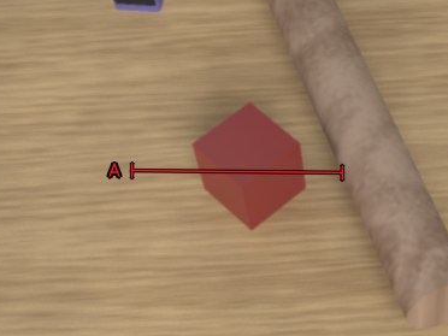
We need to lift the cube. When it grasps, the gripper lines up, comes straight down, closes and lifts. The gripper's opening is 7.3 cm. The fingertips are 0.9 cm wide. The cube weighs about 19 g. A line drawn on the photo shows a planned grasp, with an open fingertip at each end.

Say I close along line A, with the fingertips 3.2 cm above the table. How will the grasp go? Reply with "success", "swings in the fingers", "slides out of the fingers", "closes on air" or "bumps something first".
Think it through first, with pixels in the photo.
Open fingertips: (131, 170) and (342, 172)
Way in: clear.
Between the pads: nothing. They close 0.5 cm short of it.
Answer: closes on air
